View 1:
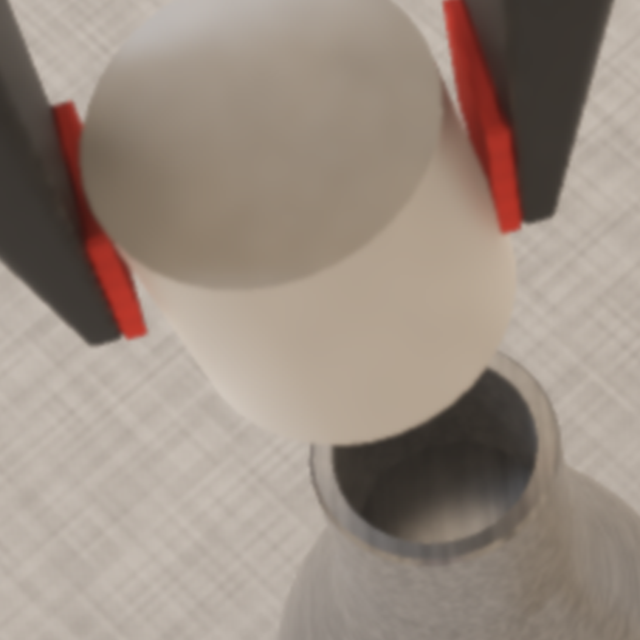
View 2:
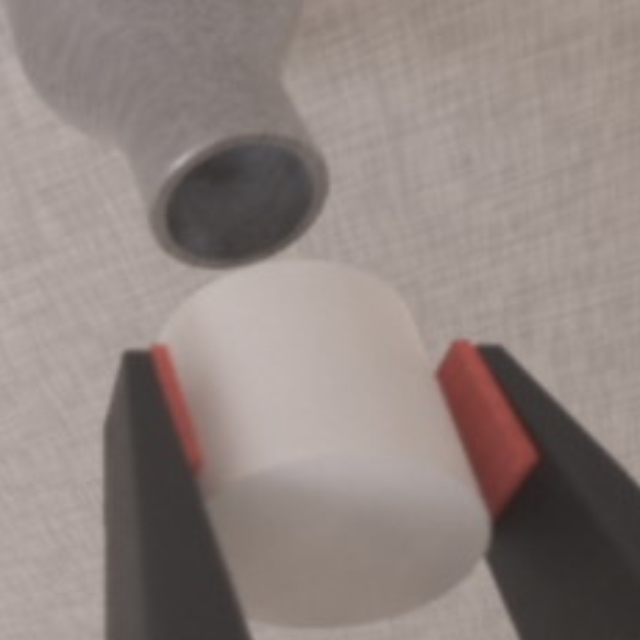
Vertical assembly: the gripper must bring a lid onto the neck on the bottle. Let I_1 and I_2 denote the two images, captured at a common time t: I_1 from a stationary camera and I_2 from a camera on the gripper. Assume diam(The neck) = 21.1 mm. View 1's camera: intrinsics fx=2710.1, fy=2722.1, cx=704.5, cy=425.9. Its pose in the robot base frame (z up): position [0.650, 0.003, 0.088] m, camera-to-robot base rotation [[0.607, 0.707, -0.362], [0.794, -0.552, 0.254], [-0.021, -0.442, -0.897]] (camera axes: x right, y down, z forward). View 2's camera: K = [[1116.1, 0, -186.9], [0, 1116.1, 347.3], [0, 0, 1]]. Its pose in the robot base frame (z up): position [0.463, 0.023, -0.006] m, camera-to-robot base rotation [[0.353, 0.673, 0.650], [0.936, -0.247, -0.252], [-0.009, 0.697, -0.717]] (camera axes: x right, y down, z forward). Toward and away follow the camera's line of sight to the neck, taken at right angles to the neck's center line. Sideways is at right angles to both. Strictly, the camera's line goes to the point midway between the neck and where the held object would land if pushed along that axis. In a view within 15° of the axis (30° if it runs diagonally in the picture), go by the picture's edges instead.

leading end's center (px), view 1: x=354, y=294
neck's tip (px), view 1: x=434, y=447
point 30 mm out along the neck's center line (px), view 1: x=389, y=269
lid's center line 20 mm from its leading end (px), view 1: x=279, y=159
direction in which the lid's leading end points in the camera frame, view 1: [0.14, 0.41, 0.90]
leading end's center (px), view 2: x=279, y=352
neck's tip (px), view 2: x=238, y=205
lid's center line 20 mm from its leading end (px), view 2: x=317, y=506
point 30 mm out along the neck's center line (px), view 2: x=317, y=386
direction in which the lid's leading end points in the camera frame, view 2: [0.13, -0.69, 0.72]
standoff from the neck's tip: 26 mm
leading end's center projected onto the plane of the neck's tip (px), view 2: x=215, y=198
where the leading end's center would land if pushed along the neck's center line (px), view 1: x=397, y=447
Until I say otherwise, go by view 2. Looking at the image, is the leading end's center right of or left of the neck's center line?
left
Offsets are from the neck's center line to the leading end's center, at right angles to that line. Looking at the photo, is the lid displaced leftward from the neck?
Yes
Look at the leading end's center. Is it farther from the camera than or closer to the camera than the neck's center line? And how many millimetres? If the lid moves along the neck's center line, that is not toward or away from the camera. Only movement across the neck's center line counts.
closer, 2 mm
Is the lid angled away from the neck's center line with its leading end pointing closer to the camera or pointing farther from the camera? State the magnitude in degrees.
farther, 4°
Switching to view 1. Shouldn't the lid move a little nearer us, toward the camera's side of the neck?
Yes
